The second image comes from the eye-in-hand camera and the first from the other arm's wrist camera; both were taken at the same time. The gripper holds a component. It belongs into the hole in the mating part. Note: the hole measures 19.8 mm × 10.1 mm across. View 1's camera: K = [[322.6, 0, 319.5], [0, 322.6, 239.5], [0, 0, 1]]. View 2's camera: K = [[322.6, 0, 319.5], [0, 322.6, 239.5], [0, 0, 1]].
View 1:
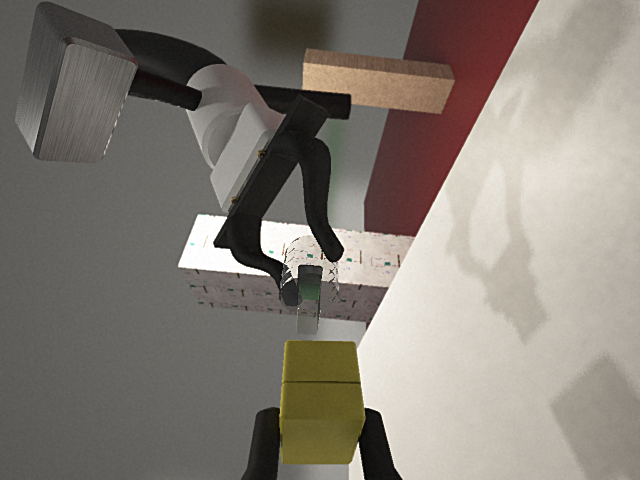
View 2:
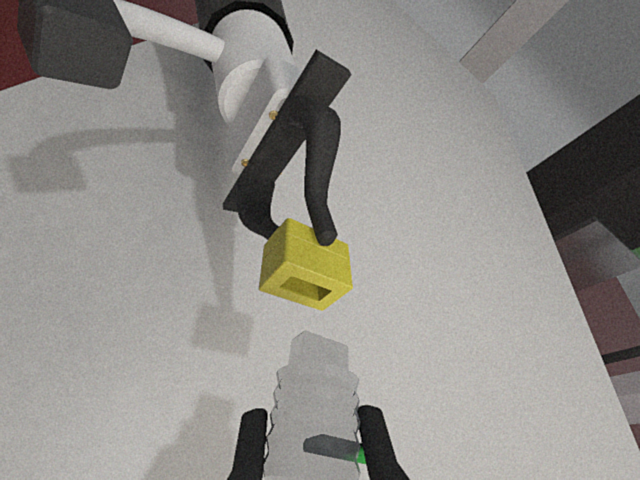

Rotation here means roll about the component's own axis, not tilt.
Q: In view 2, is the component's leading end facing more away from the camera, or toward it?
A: away
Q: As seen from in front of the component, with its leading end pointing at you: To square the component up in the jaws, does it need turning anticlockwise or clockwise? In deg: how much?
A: clockwise, 29°
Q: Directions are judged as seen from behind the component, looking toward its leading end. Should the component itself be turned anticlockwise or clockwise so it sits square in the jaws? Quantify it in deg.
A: anticlockwise, 29°
